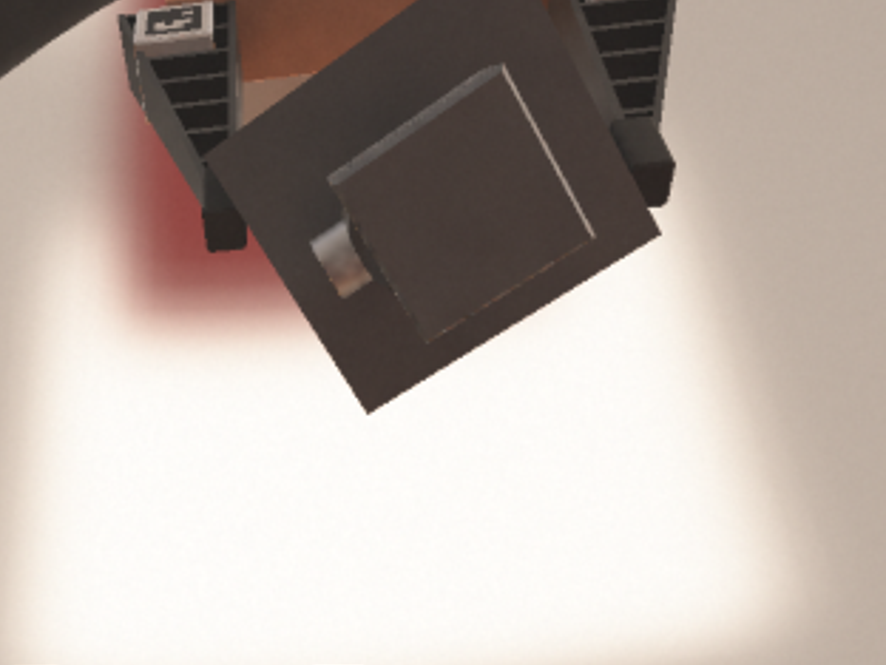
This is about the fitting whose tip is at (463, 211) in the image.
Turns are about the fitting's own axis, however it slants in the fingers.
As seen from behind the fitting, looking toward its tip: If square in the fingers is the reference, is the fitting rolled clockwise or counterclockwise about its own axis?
Clockwise
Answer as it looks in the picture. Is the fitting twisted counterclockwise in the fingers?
Yes
